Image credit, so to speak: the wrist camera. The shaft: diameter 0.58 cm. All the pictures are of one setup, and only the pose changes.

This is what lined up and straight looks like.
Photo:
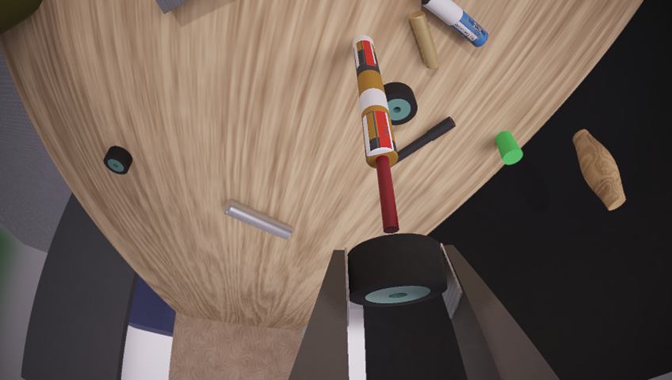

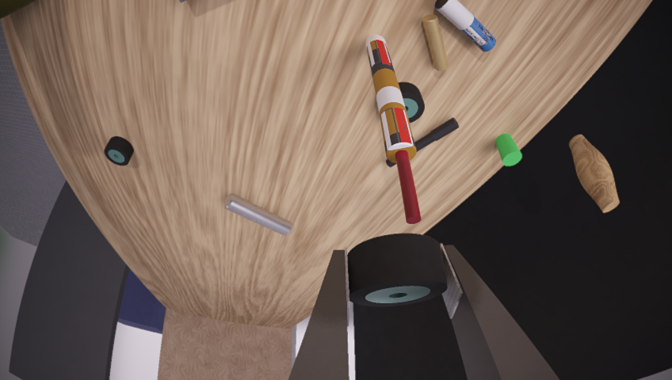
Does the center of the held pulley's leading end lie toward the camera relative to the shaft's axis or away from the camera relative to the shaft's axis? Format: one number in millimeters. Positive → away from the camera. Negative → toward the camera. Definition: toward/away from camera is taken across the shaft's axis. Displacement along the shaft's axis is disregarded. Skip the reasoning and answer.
-4
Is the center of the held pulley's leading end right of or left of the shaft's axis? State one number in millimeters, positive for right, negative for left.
-9
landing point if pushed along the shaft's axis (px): [389, 218]

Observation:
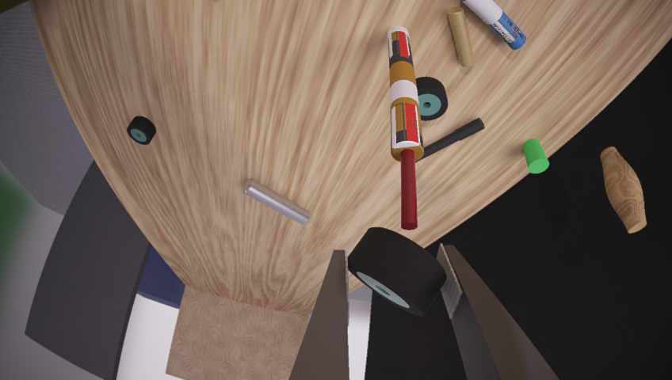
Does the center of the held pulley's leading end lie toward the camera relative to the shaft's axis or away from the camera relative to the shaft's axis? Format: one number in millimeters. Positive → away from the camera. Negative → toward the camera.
4
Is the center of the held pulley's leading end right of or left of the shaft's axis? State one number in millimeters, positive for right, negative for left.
-1
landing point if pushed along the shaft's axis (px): [407, 231]

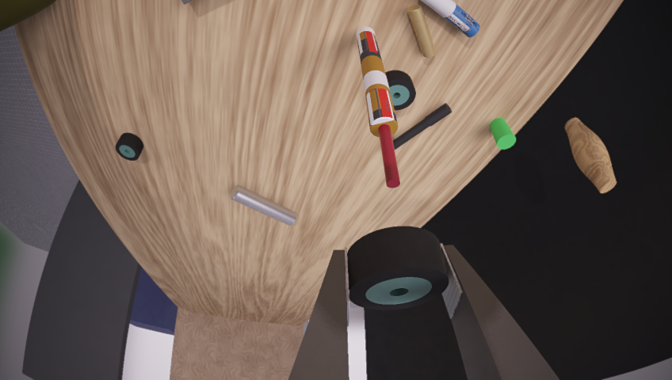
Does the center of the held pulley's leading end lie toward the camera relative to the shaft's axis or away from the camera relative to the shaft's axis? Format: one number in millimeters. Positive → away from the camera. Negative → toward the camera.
-4
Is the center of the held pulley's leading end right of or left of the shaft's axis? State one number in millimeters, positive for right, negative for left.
-3
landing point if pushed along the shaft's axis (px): [384, 179]

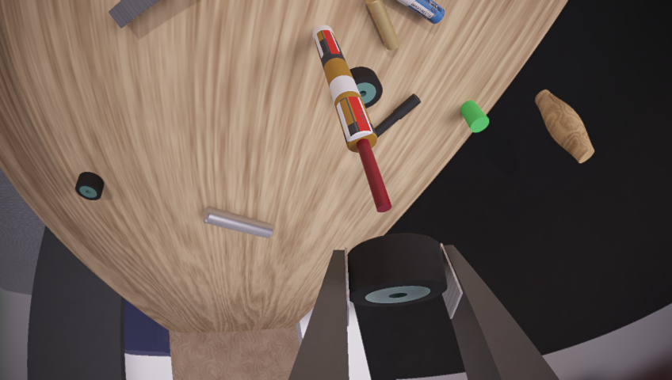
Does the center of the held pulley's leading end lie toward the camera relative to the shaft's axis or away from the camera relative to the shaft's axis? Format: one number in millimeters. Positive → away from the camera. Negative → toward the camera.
-1
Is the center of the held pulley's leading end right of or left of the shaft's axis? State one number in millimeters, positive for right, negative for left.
-1
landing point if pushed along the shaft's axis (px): [380, 209]
